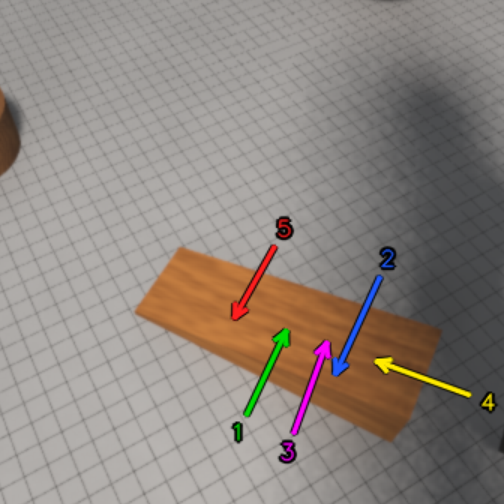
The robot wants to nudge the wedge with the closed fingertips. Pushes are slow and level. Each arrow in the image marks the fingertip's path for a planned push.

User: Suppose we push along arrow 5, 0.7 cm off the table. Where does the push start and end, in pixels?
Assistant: From (274, 247) to (234, 317)

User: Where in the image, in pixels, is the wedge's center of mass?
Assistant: (311, 343)

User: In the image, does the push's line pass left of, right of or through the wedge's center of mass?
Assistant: Left of it

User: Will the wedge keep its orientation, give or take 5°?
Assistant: No
